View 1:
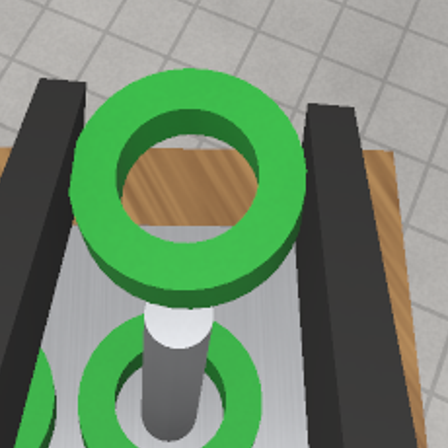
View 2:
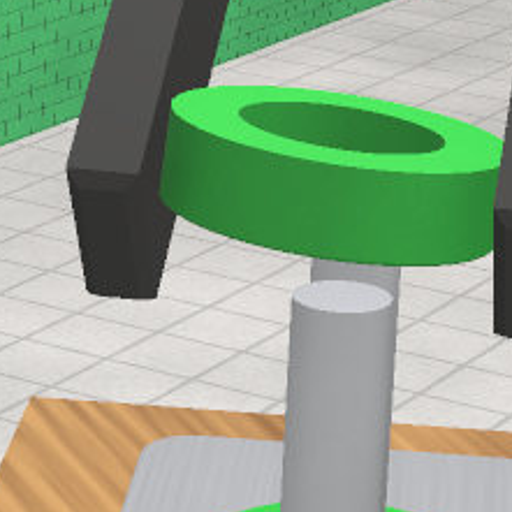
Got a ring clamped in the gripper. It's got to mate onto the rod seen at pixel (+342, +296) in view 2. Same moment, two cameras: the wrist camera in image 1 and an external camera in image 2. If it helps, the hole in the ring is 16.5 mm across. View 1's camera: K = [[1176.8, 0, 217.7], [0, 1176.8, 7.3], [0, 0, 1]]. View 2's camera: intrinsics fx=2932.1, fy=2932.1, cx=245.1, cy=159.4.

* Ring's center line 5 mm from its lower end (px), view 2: (337, 156)
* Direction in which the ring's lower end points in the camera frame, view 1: [0.03, 0.51, 0.86]
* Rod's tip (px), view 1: (178, 314)
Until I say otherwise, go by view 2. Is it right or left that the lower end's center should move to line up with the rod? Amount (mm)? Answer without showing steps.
Right, 1.5 mm
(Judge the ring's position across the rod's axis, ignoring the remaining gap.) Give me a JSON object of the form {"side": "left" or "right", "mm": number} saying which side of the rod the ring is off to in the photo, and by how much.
{"side": "left", "mm": 1.5}
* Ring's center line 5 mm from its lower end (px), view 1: (188, 181)
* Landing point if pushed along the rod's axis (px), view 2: (321, 337)
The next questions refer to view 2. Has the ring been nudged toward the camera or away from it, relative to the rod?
Toward it
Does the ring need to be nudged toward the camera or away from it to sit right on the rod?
Away from it
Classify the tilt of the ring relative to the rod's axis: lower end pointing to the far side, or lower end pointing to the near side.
Near side
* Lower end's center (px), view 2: (328, 217)
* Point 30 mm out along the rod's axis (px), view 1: (189, 212)
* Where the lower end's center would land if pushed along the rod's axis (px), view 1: (187, 231)
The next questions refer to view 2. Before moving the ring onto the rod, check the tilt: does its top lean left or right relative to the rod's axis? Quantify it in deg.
Right, 5.4°
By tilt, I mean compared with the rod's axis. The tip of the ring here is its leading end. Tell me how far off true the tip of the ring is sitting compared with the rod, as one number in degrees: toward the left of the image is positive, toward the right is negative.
5.4°
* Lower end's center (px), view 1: (190, 197)
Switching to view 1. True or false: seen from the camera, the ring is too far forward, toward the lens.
False
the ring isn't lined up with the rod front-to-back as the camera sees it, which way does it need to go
forward, toward the camera
